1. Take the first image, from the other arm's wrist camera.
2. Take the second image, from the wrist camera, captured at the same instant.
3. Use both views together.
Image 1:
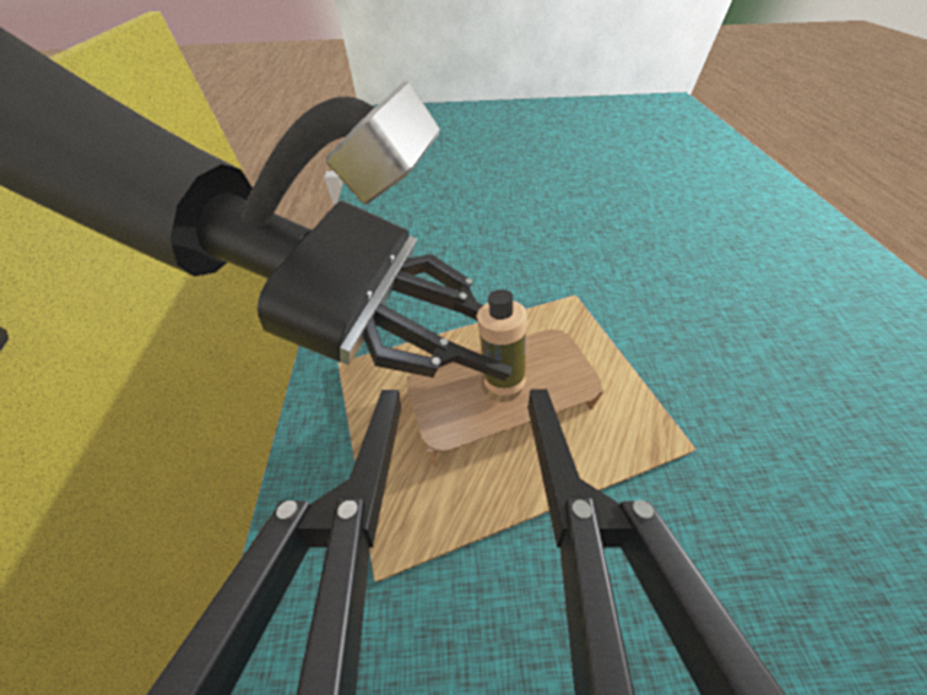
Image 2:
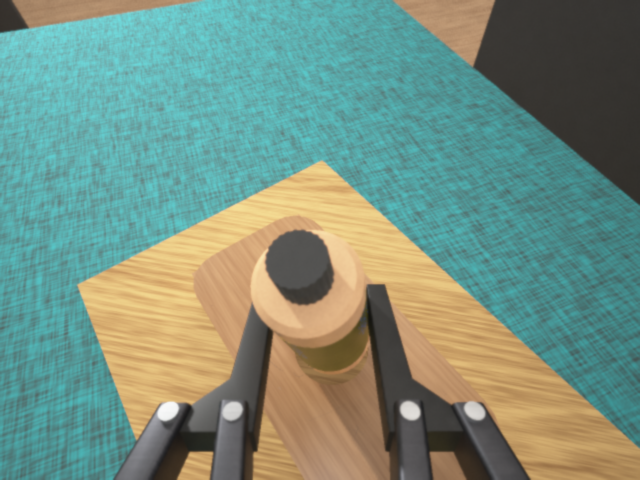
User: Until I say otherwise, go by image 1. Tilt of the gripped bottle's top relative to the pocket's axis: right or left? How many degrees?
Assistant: left, 7 deg
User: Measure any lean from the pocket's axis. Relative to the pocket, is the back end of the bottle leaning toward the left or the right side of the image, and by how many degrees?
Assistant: Toward the left side, 7 degrees
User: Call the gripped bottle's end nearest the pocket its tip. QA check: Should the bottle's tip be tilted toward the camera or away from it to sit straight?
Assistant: The tip should be tilted 8° away from the camera.
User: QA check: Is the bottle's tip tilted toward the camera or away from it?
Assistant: The tip is tilted 8° toward the camera.
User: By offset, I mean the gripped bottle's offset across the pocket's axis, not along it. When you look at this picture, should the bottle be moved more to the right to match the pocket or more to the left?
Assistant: left
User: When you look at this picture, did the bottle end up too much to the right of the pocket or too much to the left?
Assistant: right
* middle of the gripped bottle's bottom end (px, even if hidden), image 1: [504, 380]
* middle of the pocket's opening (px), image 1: [501, 383]
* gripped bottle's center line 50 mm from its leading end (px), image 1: [502, 331]
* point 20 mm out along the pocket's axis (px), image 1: [503, 369]
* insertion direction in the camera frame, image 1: [0.01, 0.60, 0.80]
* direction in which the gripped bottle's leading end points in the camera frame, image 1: [0.11, 0.71, 0.69]
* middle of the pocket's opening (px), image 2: [331, 346]
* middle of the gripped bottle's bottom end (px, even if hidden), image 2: [332, 336]
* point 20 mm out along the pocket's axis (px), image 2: [331, 328]
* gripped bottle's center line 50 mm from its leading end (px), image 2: [314, 298]
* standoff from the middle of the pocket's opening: 6.3 mm
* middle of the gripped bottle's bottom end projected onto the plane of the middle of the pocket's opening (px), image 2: [332, 342]
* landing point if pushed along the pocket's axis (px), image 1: [504, 385]
